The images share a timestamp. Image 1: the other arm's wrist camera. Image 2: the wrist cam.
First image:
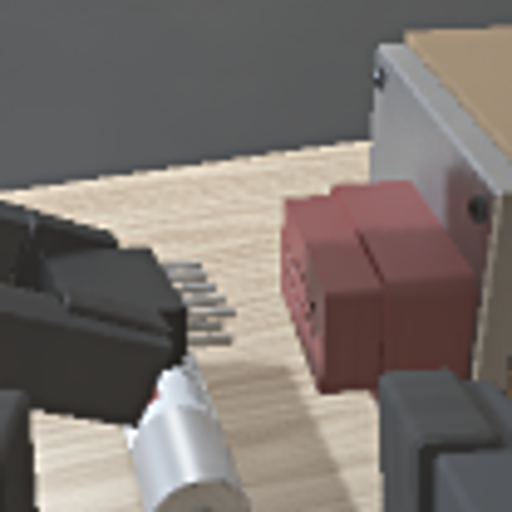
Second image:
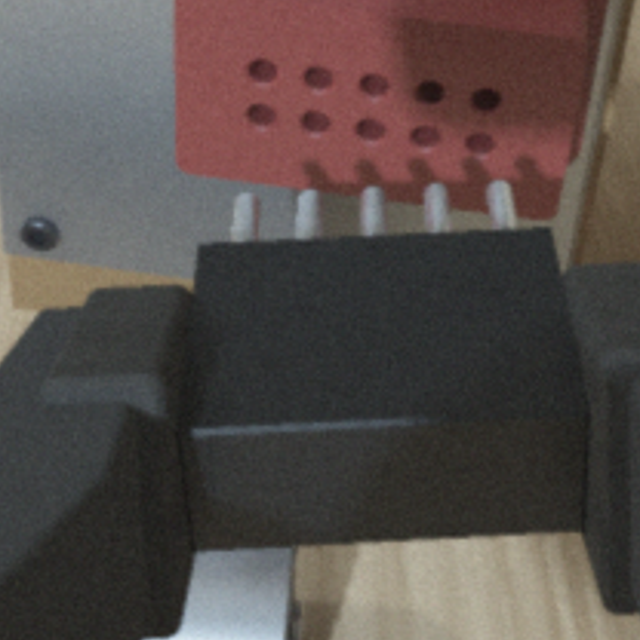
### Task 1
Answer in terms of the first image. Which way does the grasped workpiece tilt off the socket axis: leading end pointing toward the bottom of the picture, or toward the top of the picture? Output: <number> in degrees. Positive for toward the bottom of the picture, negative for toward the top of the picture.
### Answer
0.0

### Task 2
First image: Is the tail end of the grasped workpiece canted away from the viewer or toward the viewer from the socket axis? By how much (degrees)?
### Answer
Toward, 9.9 degrees

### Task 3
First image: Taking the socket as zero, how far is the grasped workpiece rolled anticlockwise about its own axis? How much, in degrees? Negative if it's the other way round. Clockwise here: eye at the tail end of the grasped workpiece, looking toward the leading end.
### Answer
+6.2

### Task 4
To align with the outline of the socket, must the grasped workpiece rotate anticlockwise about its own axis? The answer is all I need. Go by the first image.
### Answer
No

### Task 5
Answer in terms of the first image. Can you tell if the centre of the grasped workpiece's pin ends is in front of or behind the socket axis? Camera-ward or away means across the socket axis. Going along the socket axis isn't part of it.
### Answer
In front

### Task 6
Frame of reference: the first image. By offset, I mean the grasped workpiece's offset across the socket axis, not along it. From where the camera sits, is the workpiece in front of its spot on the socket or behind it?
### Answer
in front

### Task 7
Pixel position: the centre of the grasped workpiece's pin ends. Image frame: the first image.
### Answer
[215, 300]

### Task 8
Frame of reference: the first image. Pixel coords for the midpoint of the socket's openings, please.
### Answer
[300, 291]

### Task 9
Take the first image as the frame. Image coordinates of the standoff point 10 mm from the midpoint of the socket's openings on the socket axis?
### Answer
[245, 295]

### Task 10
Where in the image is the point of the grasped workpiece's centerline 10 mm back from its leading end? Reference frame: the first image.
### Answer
[160, 304]

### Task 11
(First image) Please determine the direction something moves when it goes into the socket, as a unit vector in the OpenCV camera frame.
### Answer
[0.99, -0.06, 0.13]

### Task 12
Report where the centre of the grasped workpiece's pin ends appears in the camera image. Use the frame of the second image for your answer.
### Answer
[374, 221]

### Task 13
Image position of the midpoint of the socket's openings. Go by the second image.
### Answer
[372, 109]

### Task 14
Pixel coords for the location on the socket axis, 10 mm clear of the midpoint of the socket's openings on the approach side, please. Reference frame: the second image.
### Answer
[357, 180]

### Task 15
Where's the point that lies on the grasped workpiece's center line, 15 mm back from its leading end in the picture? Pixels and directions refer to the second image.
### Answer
[380, 345]

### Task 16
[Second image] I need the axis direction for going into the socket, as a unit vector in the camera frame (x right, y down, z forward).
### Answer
[0.11, -0.56, 0.82]

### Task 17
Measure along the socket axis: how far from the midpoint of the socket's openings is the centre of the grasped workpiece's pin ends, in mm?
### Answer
15.8 mm

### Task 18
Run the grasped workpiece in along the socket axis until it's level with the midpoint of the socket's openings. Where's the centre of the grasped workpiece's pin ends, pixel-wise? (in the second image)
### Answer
[396, 106]

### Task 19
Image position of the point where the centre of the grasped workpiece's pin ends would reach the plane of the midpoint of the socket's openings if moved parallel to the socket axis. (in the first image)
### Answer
[303, 294]

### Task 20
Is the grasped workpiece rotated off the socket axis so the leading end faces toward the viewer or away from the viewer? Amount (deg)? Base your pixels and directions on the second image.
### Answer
Away, 6.0 degrees

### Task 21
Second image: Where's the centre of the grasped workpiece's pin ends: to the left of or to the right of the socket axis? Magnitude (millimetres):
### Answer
Right, 2.1 mm

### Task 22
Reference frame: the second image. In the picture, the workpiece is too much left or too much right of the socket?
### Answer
Too much right
